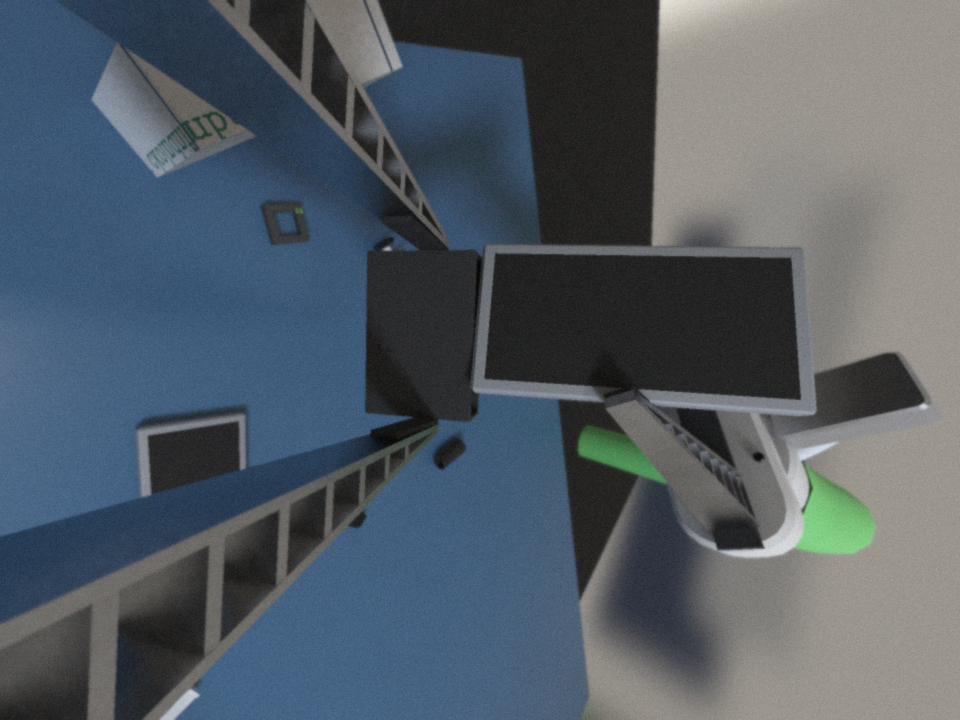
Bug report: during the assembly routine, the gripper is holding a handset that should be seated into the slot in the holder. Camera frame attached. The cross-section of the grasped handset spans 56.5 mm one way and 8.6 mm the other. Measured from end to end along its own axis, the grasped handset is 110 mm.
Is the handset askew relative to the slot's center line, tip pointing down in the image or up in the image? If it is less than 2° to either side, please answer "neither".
neither

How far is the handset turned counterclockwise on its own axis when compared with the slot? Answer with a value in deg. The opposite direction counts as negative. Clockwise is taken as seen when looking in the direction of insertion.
-15

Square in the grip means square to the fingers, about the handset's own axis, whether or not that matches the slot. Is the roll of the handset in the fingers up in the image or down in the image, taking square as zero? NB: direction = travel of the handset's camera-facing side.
down

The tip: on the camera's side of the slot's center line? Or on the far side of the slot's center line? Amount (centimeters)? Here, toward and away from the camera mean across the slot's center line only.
camera's side, 0.2 cm

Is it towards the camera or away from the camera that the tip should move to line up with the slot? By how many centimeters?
away, 0.2 cm

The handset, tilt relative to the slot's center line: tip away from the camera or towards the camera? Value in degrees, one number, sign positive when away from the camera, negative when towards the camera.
-3
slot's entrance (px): [477, 337]
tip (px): [477, 317]
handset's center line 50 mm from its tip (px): [615, 323]
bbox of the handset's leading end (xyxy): [470, 247, 484, 389]
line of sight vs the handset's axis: 81°

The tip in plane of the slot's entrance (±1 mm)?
yes
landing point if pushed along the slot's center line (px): [476, 317]
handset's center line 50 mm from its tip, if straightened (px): [617, 321]
